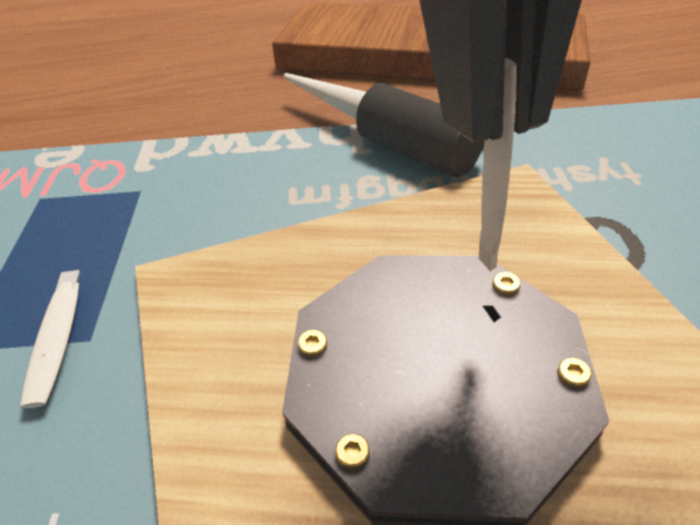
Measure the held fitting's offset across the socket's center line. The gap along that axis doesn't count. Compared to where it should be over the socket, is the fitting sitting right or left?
left
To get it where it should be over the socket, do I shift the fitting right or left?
right
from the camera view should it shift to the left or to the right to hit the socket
to the right
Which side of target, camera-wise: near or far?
Near.
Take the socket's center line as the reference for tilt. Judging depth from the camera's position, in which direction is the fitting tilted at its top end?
Away from the camera's position
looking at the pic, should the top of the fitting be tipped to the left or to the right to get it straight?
right
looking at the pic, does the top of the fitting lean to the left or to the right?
left
